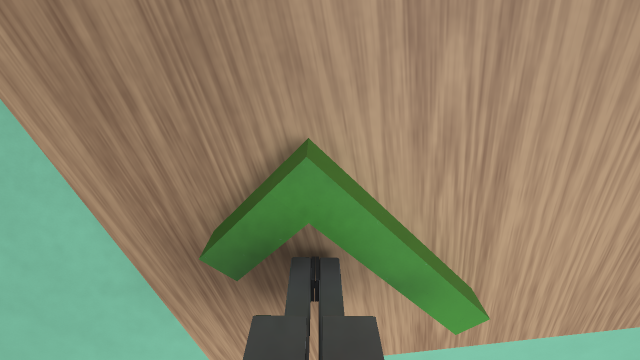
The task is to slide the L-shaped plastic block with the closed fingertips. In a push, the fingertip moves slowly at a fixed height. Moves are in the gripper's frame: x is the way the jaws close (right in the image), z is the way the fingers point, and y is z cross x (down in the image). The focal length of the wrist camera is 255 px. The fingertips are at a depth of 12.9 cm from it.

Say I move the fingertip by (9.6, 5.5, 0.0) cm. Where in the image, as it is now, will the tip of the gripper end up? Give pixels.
(469, 331)

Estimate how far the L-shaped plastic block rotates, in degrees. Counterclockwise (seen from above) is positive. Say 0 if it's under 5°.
0
